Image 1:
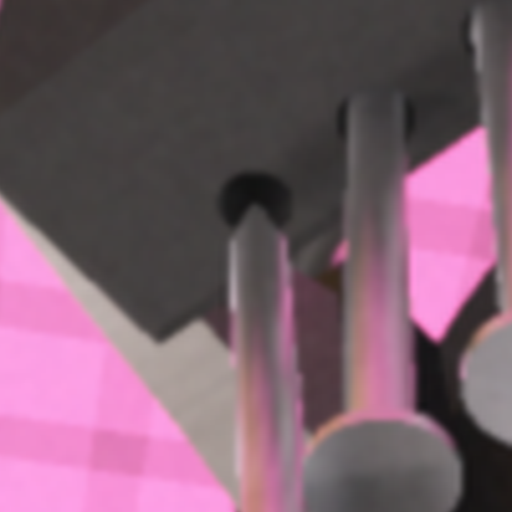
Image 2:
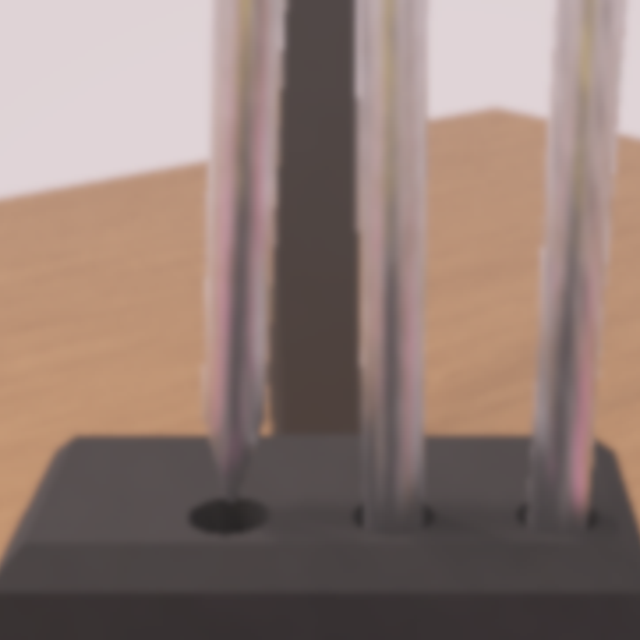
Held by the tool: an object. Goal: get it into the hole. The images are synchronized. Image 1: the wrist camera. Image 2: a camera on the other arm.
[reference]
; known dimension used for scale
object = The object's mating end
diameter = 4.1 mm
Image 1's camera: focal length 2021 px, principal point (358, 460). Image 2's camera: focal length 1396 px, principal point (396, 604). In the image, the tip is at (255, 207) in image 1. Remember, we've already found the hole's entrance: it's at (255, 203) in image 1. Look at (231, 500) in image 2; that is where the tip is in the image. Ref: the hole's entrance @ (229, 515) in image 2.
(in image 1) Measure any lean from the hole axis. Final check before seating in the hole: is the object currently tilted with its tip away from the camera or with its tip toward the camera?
It is tilted with its tip 3° away from the camera.

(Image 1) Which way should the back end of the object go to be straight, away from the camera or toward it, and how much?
Away from the camera, 3 degrees.

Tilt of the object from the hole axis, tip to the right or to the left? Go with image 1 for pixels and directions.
Left

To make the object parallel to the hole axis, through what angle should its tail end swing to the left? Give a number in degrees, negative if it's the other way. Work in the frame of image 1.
4

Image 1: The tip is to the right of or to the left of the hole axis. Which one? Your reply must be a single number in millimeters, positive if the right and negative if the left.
0.0
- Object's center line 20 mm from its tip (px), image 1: (265, 355)
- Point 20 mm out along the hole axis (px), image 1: (244, 363)
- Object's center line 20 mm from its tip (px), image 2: (241, 208)
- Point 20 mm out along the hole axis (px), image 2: (209, 224)
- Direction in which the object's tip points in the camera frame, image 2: [-0.09, 0.86, 0.51]
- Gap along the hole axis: 1.0 mm
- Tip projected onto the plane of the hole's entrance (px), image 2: (232, 513)
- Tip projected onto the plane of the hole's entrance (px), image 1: (255, 200)

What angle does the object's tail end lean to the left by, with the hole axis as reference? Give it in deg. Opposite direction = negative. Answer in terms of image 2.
-5

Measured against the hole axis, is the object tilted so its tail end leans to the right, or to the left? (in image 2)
Right
